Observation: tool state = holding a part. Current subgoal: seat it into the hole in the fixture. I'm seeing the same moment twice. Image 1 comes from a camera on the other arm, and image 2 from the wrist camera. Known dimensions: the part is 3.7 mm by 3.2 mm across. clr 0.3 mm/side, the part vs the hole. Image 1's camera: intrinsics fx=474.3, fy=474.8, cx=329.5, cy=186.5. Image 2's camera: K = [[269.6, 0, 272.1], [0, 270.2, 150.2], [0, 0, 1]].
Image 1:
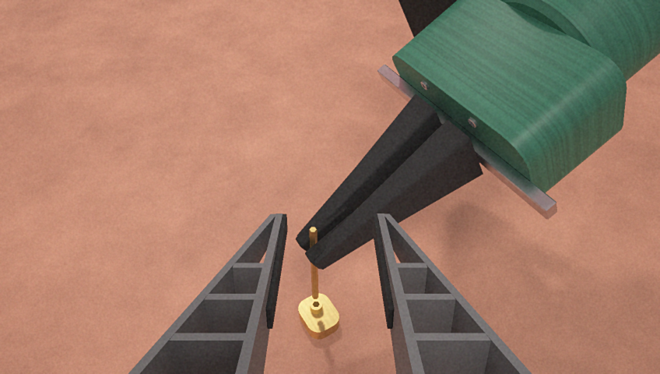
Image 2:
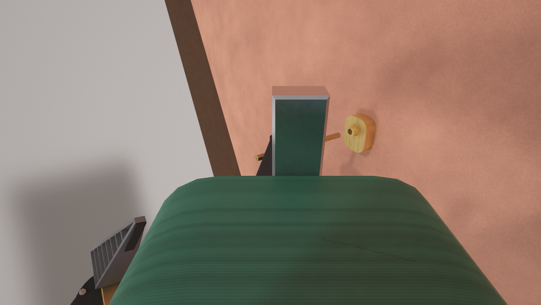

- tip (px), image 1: (315, 297)
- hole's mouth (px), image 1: (316, 304)
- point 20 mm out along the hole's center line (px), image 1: (314, 284)
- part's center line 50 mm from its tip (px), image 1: (313, 240)
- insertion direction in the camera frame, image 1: [0.02, 0.71, 0.71]
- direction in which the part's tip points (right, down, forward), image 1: [0.00, 0.72, 0.70]
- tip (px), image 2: (338, 135)
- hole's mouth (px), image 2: (349, 131)
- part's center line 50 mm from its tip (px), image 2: (269, 154)
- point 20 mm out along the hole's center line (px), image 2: (325, 138)
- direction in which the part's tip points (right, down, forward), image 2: [0.87, -0.24, 0.43]
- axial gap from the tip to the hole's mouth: 9 mm
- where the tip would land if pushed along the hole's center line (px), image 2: (349, 132)
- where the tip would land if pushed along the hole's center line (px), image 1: (315, 305)

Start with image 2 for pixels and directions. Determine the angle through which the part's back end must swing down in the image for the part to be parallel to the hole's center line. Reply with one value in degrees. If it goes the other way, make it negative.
-0.6

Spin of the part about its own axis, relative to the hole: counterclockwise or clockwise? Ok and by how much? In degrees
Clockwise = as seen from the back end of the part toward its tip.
Can't tell exactly from this view: probably between 34.0° clockwise and 6.0° counterclockwise. I'd look again from closer, or from another side.

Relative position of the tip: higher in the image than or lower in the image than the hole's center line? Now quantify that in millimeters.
0 mm
